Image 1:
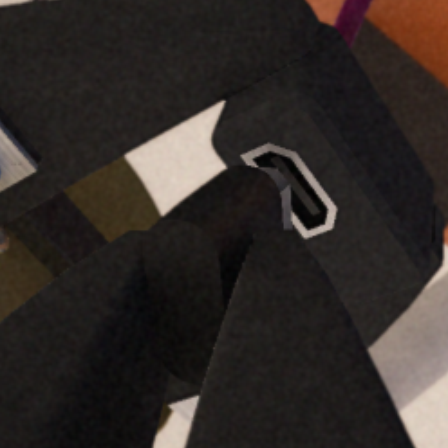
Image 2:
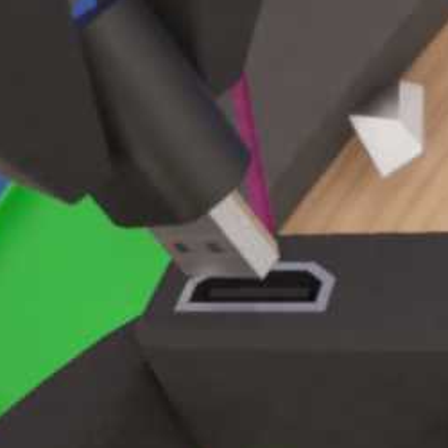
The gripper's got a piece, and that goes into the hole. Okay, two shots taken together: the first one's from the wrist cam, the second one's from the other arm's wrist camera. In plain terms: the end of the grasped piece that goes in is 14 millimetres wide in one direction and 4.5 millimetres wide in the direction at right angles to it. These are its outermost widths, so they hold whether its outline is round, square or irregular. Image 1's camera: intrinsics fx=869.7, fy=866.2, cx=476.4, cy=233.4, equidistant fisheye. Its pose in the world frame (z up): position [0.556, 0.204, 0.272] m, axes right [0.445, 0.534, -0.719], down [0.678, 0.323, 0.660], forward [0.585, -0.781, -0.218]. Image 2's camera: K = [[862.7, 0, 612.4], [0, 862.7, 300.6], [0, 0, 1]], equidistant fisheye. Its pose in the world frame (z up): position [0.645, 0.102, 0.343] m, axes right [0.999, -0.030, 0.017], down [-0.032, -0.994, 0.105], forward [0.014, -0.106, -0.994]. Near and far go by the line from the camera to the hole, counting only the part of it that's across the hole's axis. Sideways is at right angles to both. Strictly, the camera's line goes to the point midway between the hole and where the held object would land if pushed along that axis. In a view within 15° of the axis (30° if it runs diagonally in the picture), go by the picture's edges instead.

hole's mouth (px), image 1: (295, 189)
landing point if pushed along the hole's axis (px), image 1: (283, 193)
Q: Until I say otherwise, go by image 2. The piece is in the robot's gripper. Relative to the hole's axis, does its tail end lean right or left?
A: left
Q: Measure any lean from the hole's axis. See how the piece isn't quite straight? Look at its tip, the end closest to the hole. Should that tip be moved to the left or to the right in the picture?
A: Left
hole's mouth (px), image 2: (256, 286)
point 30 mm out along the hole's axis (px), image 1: (255, 354)
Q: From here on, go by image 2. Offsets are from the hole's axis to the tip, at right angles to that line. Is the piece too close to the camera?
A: Yes.
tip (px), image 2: (236, 262)
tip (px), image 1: (277, 216)
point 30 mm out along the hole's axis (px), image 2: (173, 16)
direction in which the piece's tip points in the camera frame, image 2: [0.37, 0.68, 0.64]
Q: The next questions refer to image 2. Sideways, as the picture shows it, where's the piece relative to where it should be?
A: Too far left
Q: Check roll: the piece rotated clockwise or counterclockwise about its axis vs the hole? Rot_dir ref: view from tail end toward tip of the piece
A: clockwise
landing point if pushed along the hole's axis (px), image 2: (250, 299)
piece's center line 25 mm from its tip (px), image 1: (196, 295)
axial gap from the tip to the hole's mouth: 4.9 mm
